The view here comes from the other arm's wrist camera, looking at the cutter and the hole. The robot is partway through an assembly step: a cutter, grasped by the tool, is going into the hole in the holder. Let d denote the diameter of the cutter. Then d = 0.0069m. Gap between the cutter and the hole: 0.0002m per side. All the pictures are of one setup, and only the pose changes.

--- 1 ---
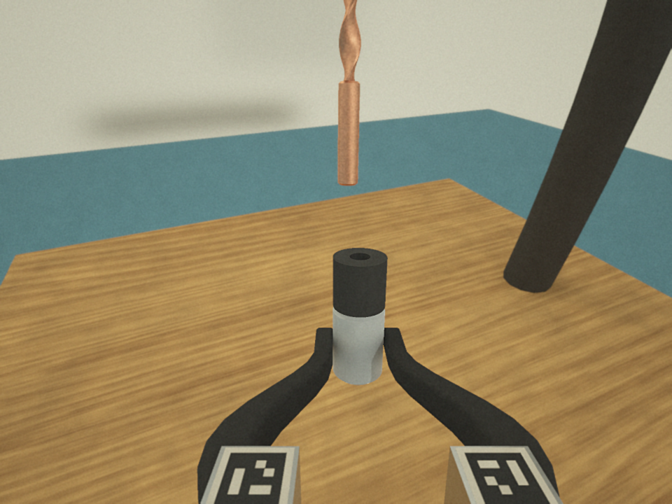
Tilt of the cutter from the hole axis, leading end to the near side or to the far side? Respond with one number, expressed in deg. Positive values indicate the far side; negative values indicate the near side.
1
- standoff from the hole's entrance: 25 mm

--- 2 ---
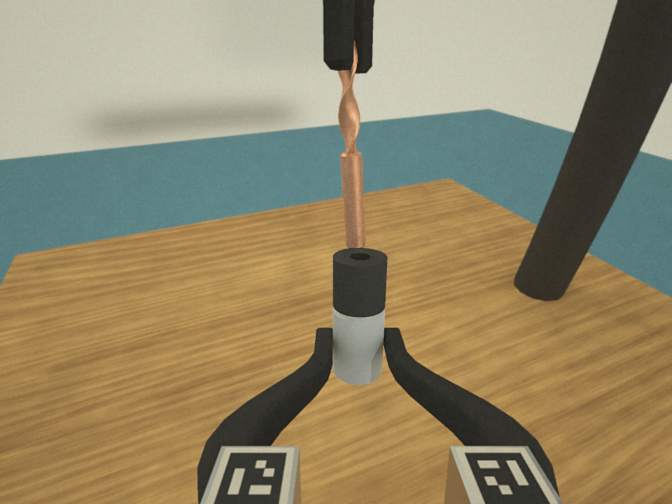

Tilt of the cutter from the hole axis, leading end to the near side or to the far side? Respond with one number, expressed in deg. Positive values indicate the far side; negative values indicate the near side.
2
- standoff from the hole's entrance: 3 mm

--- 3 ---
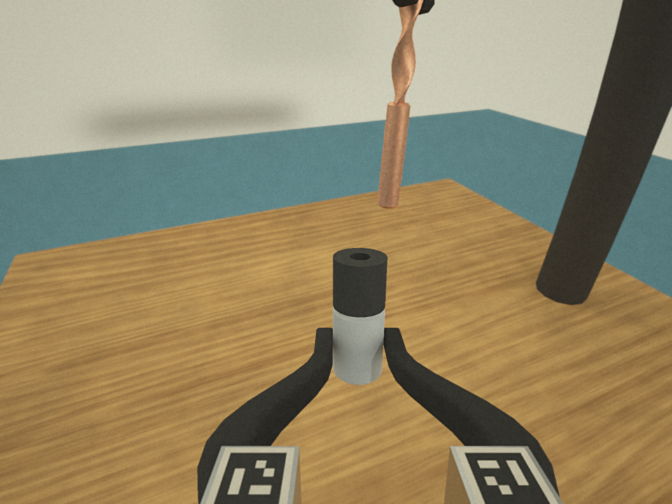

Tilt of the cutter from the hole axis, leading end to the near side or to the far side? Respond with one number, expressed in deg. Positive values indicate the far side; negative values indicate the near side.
6
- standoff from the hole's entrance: 18 mm

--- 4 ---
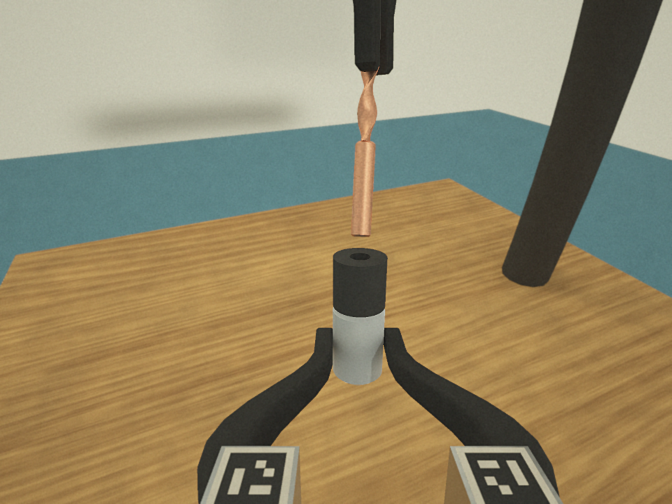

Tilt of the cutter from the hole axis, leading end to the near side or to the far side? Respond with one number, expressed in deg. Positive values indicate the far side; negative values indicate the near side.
-17
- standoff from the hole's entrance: 7 mm

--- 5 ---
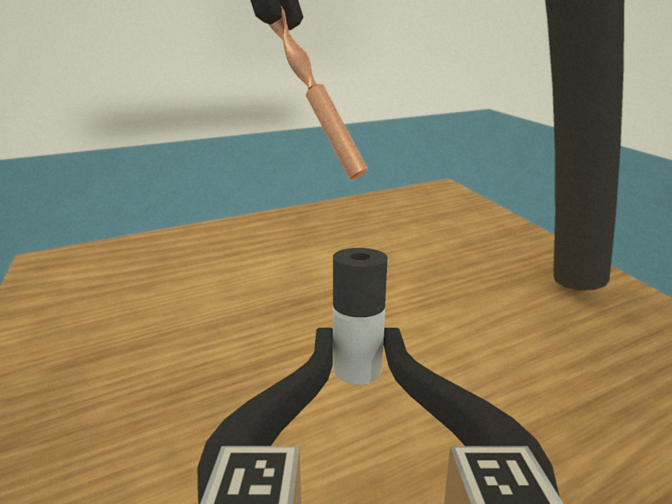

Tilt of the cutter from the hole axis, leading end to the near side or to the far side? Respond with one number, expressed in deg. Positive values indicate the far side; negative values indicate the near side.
-17
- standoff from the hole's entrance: 28 mm

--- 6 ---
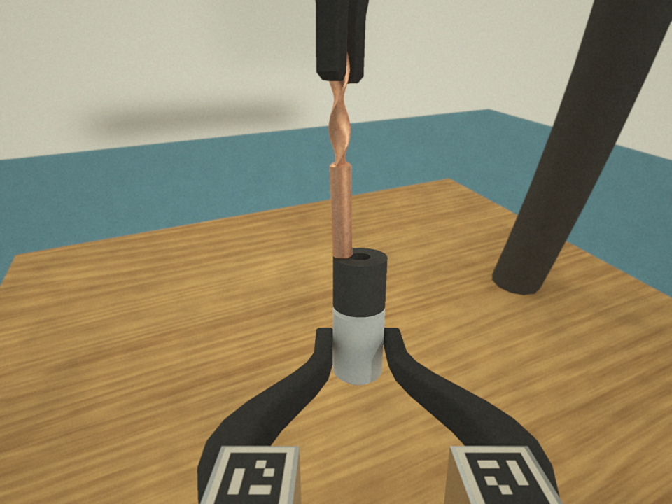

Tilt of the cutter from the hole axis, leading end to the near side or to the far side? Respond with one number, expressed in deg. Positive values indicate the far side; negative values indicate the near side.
3
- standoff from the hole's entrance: 0 mm

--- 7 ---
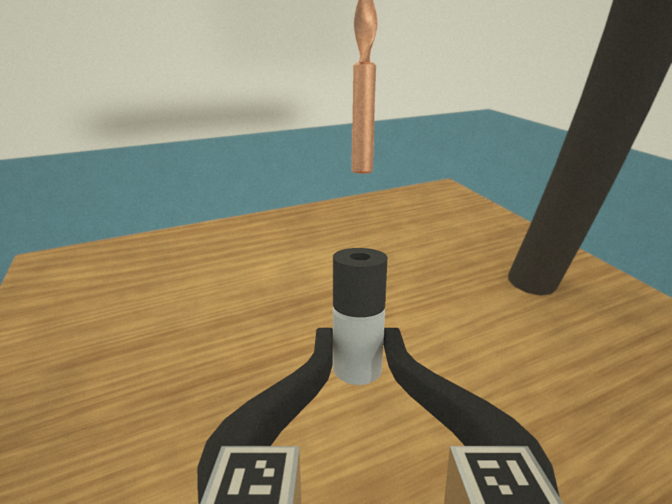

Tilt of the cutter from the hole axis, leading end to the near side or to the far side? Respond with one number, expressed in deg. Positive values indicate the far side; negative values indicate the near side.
0
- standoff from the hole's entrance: 29 mm
